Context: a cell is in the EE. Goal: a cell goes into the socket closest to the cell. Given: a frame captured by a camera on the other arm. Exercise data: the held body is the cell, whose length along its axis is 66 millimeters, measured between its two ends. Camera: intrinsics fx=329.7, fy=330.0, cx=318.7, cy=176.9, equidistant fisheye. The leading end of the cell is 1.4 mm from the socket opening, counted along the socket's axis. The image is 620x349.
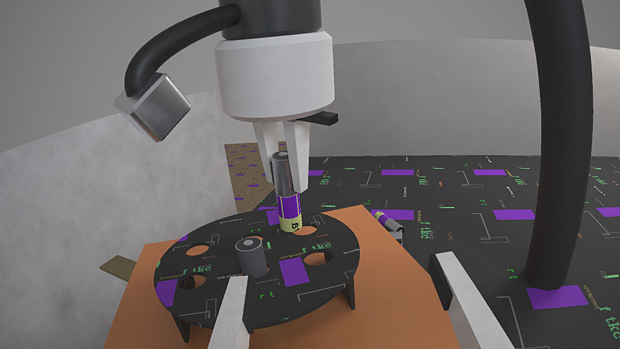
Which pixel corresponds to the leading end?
(291, 225)

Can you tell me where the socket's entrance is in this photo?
(304, 228)

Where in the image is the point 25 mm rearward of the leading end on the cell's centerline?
(288, 200)

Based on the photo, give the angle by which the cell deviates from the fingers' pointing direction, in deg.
0

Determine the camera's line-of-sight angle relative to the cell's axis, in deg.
54

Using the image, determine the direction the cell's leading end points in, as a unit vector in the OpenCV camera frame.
[0.05, 0.88, 0.46]

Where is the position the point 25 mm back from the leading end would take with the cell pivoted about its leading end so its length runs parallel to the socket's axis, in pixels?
(287, 198)

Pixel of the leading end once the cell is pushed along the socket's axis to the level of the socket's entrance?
(291, 227)

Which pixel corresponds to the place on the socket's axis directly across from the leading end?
(304, 227)

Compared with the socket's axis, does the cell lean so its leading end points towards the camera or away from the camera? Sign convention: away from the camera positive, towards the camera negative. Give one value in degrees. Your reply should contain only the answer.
9

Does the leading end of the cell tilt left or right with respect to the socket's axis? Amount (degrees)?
1 deg left

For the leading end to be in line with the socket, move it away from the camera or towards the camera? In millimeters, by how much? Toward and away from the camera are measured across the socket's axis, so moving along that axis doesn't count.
5.9 mm towards

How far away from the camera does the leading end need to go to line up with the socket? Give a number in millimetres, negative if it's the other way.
-5.9
